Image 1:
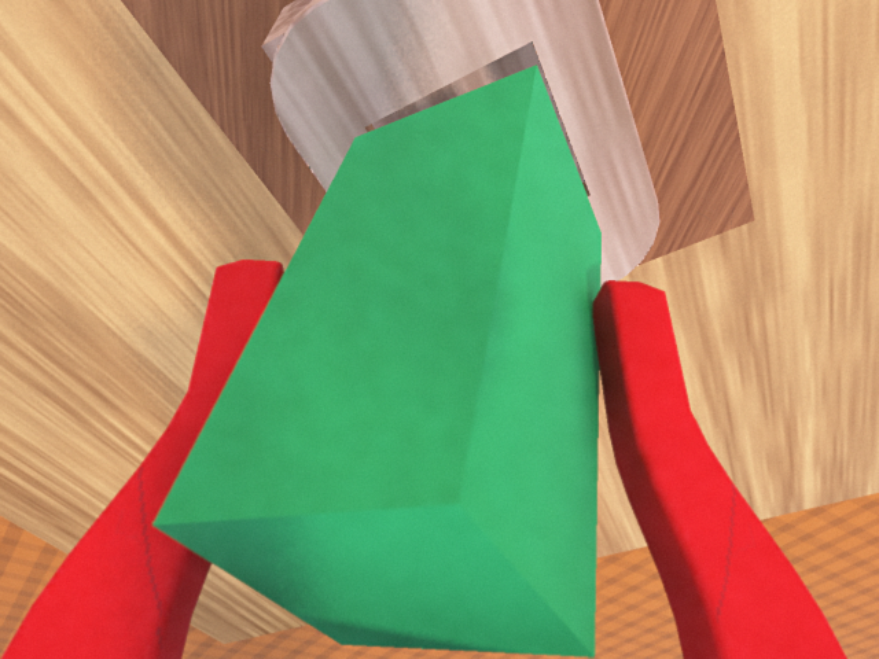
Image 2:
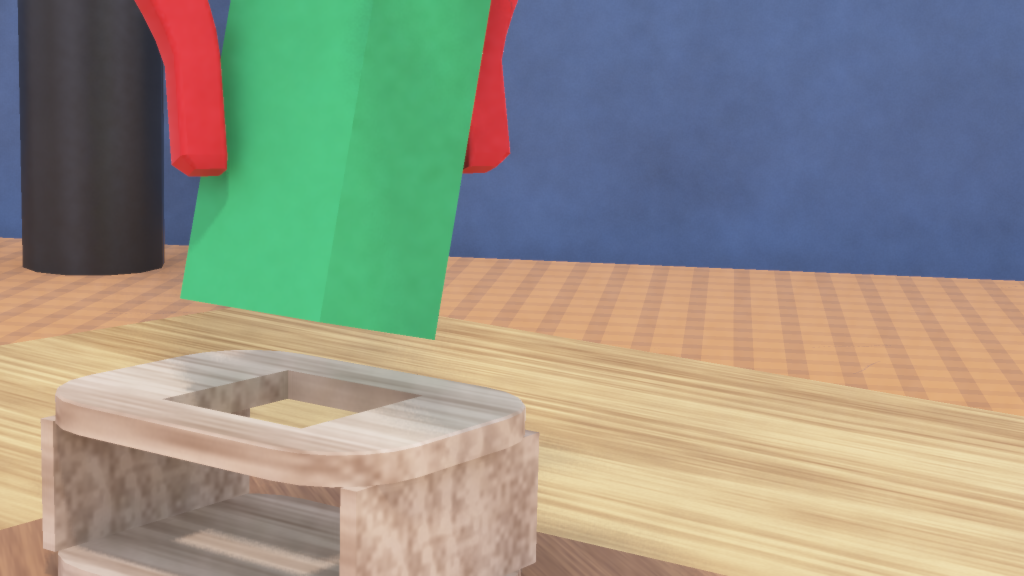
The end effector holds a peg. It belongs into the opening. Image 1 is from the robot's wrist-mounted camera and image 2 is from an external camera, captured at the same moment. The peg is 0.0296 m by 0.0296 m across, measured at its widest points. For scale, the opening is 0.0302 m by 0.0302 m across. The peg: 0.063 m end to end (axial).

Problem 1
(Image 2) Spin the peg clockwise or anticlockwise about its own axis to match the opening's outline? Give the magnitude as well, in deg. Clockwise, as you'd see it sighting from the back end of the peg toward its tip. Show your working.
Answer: Across its tip, its midline runs from (242, 308) to (379, 331)
Matched to the opening, that would run from (242, 308) to (379, 331)
So it's rolled about 0°
Final answer: 0°
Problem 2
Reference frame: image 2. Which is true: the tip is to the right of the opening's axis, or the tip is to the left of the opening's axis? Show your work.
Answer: Tip at (308, 319), opening at (294, 397)
Gap along the axis ≈ 13.4 mm
Pushed straight in, it lands at (308, 400)
Its miss has a component of 14.3 px to the right
Scale that way ≈ 6.14 px/mm
Offset = 14.3 / 6.14 = 2.3 mm
Final answer: Right
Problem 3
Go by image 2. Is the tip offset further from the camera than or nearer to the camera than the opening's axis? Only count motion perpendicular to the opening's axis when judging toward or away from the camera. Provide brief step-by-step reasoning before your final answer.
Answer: Image 2: tip at (308, 319), opening at (294, 397)
Image 1: tip at (481, 186), opening at (482, 162)
Let g be the gap along the axis, d the offset away from image 2's camera, and s the offset to the right in image 2
s ≈ 2.3 mm
In image 2 it looks 12.6 mm out along the axis: 0.97 g + 0.22 d = 12.6
In image 1 it looks 3.5 mm out along the axis: 0.46 g + 0.74 d - 0.49 s = 3.5
Solving: g = 13.5 mm, d = -2.1 mm
Final answer: Nearer
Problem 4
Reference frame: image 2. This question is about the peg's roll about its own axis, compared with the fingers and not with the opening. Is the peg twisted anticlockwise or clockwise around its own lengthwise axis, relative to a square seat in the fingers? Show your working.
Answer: Across its tip, its midline runs from (242, 308) to (379, 331)
Square in the fingers, that would run from (283, 314) to (336, 324)
So it's rolled about 32° anticlockwise
Final answer: Anticlockwise
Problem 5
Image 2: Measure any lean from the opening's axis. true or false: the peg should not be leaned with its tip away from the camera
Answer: false
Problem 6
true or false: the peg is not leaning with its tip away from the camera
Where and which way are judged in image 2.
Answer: true
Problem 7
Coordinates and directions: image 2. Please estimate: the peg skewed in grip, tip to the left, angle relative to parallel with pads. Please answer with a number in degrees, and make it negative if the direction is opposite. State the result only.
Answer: 11
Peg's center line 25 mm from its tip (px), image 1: (455, 296)
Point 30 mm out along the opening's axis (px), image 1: (500, 262)
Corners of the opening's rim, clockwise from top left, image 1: (364, 127), (532, 41), (590, 195), (444, 257)
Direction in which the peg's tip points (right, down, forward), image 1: [0.18, -0.73, 0.66]
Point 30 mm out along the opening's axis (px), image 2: (295, 216)
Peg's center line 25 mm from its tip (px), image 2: (334, 168)
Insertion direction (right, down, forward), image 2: [-0.02, 0.99, 0.16]
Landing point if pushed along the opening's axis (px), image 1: (475, 148)
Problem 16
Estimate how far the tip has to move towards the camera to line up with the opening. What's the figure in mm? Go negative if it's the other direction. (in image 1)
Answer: -3.0
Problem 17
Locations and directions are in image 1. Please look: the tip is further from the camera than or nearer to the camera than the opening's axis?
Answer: Nearer
